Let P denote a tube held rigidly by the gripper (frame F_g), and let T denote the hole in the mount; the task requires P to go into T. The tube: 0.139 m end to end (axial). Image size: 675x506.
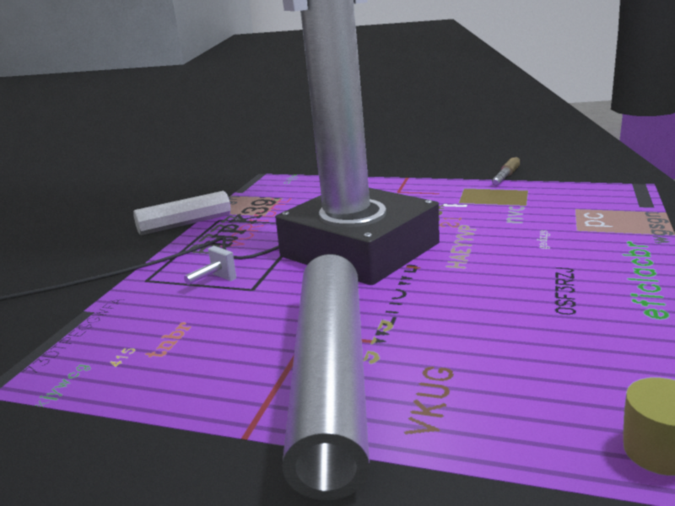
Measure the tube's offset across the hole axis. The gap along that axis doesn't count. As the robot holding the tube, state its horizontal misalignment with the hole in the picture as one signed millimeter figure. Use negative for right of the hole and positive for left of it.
+4 mm

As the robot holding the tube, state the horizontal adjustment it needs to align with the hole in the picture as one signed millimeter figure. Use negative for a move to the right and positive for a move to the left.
-4 mm

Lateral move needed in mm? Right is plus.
4 mm

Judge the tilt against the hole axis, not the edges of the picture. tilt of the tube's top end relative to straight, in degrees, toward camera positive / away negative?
-1.7°

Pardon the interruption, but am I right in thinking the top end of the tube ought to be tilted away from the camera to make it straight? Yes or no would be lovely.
No

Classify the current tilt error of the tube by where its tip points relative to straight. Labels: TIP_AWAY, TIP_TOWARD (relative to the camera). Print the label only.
TIP_TOWARD

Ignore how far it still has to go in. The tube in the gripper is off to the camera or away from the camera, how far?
Away from the camera, 6 mm.

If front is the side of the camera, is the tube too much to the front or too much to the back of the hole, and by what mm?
Too much to the back, 6 mm.

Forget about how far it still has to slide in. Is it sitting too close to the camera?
No
